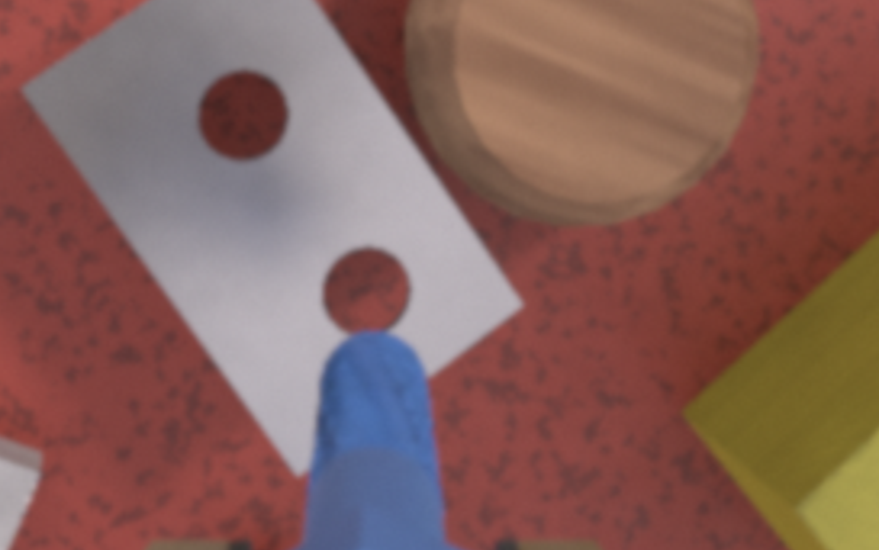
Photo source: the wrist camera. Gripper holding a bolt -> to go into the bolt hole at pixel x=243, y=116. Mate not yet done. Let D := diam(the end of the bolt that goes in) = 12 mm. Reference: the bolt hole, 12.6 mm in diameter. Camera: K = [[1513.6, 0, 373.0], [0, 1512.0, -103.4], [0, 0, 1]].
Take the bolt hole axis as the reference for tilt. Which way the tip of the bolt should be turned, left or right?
It should be turned to the left.

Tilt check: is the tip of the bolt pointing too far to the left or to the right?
right

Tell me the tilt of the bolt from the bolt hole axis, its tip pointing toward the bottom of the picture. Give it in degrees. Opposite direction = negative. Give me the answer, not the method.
0

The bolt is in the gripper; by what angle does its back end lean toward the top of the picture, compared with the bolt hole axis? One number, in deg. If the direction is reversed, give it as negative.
0

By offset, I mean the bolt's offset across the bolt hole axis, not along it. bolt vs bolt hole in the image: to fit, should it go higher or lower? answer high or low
high
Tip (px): (373, 382)
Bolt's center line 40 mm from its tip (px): (373, 536)
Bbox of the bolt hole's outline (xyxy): [197, 69, 289, 162]
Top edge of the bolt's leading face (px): (373, 329)
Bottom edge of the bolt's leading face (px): (373, 434)
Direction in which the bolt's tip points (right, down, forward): [0.00, 0.00, 1.00]

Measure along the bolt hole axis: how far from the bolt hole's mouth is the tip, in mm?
Can't tell exactly when looking along the axis: probably 28 to 50 mm. A look from the side would help.
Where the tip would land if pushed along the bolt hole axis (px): (317, 287)
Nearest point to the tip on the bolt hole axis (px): (281, 168)
